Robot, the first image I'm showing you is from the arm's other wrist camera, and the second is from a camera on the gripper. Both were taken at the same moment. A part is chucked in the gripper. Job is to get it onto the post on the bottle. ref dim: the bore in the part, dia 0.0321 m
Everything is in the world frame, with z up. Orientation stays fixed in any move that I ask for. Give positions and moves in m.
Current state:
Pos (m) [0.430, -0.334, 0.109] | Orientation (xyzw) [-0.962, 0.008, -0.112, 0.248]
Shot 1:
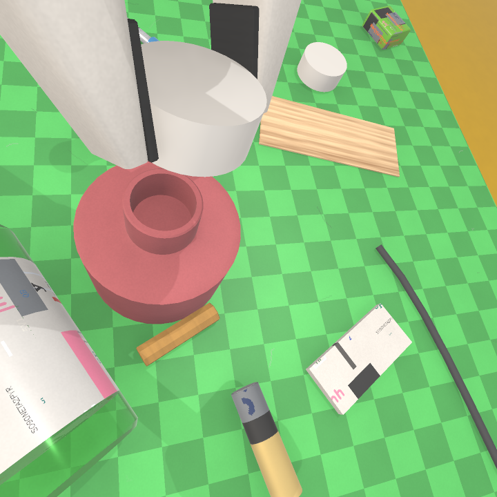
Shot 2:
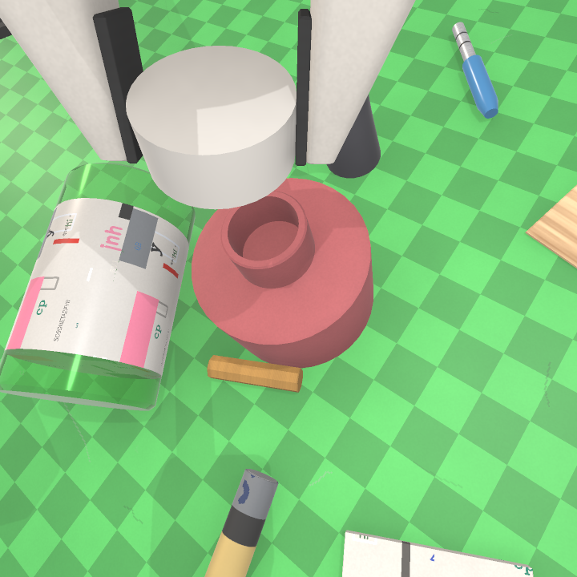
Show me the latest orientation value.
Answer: [-0.962, 0.008, -0.112, 0.248]
